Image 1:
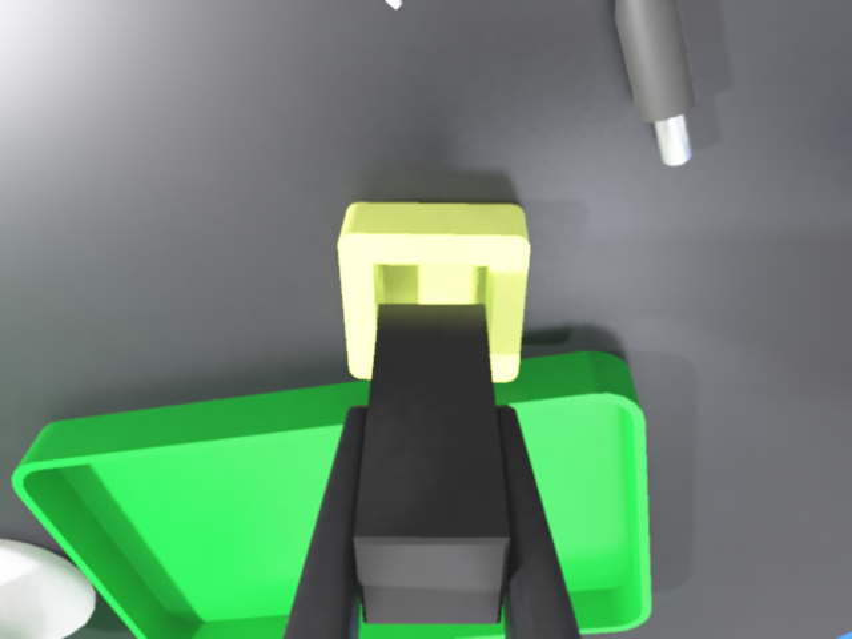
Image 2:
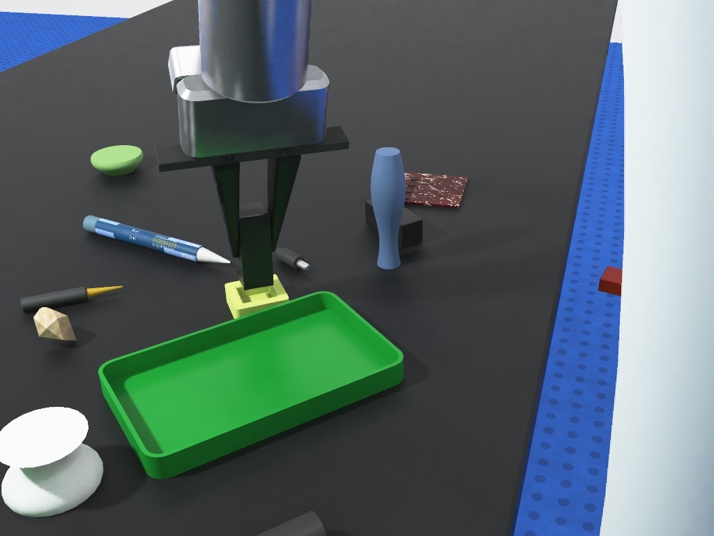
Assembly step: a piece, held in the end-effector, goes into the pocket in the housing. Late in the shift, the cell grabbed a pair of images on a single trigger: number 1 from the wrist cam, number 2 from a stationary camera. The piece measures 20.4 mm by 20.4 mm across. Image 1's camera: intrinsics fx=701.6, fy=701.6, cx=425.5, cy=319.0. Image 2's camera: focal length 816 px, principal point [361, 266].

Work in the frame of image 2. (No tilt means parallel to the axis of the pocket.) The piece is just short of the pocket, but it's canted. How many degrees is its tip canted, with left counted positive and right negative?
+2°

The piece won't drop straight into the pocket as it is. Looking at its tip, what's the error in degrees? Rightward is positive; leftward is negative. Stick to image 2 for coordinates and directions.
-2°

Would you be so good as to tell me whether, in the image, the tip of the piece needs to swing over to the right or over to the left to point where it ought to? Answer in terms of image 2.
It needs to swing 2° over to the right.

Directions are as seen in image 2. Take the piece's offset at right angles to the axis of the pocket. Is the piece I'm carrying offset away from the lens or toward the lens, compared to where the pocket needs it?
It's offset toward the lens.
